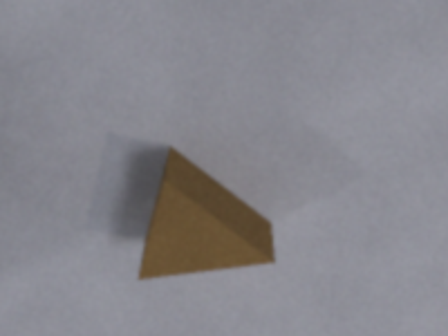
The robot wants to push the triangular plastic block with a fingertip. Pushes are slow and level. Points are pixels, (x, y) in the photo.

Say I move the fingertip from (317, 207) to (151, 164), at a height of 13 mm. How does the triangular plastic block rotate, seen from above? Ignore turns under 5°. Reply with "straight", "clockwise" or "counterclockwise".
counterclockwise
